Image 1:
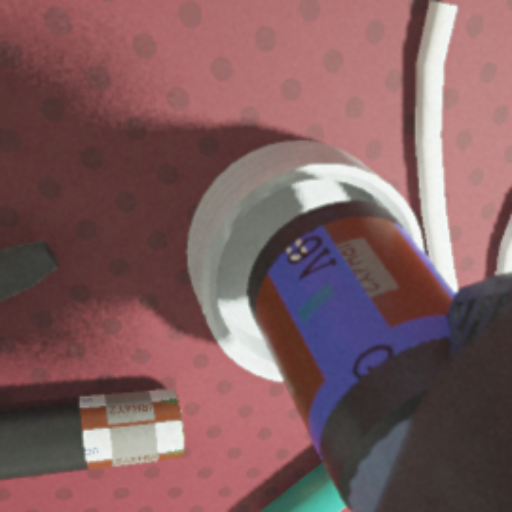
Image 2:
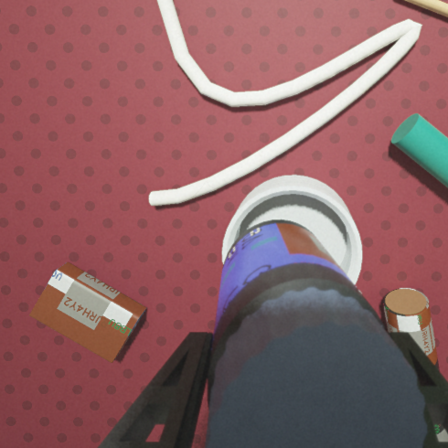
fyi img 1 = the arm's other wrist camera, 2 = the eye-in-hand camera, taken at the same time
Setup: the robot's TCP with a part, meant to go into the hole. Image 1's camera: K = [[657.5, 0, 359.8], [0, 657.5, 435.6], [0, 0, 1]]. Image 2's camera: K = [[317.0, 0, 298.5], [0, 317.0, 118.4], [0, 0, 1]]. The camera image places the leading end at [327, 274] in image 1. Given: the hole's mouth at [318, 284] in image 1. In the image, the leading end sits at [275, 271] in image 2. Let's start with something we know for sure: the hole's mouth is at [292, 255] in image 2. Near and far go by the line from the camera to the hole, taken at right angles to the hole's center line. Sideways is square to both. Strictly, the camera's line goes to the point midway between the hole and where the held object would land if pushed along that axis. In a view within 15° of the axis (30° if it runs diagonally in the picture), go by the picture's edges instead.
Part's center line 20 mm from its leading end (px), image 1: [364, 333]
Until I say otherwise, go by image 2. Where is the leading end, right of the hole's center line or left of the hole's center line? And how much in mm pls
6 mm left
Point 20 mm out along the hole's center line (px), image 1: [348, 325]
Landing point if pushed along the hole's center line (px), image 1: [316, 259]
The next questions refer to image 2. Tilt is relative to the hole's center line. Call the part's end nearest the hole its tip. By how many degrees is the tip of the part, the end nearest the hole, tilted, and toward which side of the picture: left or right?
10° to the left
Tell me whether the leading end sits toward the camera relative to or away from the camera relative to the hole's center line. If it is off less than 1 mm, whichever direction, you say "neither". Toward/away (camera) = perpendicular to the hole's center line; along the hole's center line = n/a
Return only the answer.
Away
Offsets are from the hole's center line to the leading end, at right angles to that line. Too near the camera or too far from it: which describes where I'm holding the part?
Too far from it.
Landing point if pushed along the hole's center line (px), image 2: [277, 260]
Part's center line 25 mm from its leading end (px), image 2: [285, 306]
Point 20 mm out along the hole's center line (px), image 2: [290, 284]
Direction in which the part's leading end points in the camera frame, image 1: [-0.40, -0.73, 0.55]
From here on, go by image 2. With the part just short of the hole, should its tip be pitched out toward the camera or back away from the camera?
Out toward the camera
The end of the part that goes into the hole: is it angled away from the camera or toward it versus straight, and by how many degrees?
Away from the camera, 8°
